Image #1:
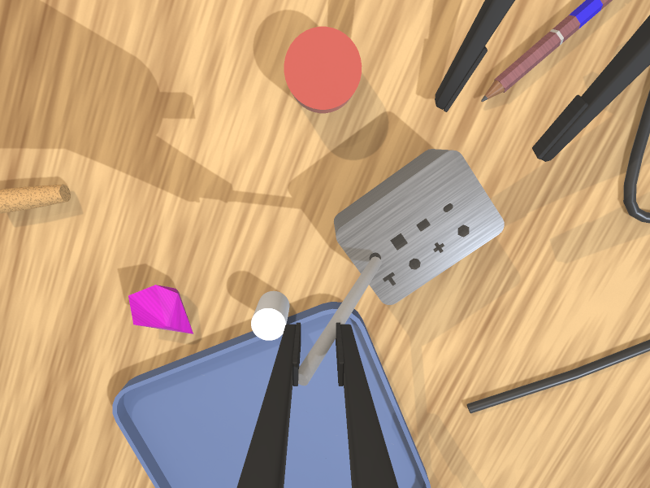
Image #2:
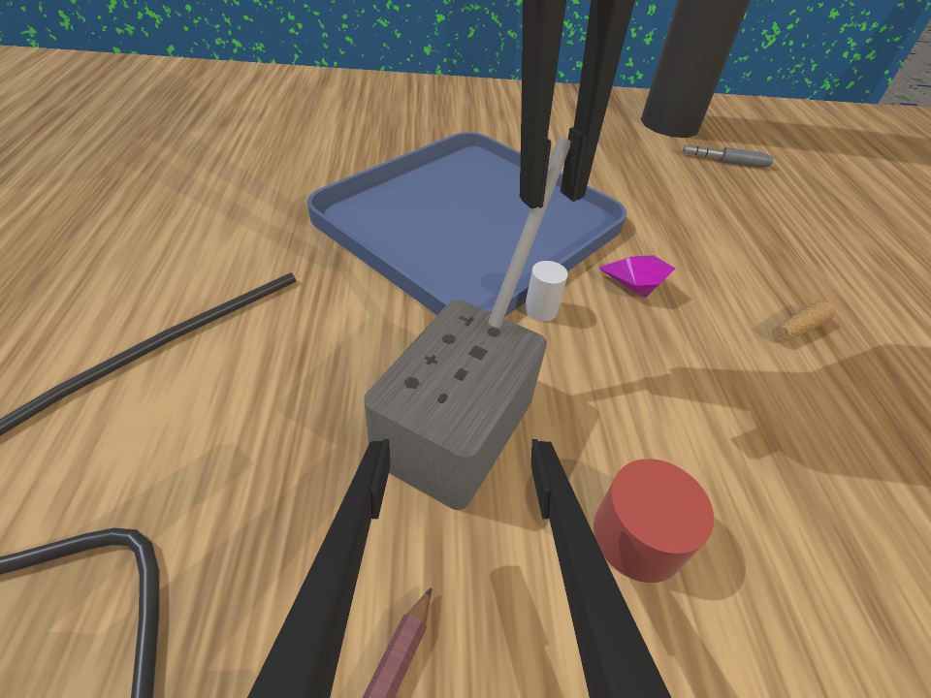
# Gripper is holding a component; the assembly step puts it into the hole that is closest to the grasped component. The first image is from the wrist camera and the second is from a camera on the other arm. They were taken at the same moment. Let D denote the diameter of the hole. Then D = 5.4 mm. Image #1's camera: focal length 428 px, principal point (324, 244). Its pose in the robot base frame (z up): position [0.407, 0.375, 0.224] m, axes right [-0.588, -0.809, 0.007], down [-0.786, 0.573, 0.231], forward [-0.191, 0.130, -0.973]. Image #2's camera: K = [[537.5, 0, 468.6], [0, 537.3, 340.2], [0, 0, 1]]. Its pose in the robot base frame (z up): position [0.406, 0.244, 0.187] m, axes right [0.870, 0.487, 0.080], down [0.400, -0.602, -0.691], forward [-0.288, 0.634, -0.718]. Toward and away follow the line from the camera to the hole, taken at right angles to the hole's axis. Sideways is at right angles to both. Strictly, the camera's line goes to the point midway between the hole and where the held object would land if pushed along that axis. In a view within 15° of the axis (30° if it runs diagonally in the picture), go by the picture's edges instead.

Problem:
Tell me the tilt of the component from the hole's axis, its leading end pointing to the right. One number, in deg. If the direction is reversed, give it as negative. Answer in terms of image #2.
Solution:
-12

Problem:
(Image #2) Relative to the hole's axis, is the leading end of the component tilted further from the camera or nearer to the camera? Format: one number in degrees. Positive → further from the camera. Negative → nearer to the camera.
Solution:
-29

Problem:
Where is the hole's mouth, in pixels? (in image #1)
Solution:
(375, 258)

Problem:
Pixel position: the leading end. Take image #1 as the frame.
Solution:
(376, 261)

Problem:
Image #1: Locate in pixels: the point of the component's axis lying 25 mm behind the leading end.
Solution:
(355, 293)

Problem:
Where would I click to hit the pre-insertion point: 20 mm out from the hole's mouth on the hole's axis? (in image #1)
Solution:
(381, 271)

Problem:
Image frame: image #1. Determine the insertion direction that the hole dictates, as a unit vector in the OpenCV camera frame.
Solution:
[-0.01, -0.23, 0.97]

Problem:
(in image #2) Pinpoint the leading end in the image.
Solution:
(494, 324)

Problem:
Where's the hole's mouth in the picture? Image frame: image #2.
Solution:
(493, 332)

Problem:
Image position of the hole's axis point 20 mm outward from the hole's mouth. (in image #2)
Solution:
(499, 294)

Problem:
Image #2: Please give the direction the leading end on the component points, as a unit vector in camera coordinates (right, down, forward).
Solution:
[-0.33, 0.90, 0.29]

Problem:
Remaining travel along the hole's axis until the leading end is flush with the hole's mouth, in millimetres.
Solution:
3.6 mm

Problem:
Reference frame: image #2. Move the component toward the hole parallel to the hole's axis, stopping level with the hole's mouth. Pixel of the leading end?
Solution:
(493, 331)

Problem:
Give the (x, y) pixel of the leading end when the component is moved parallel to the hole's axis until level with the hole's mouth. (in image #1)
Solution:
(375, 259)
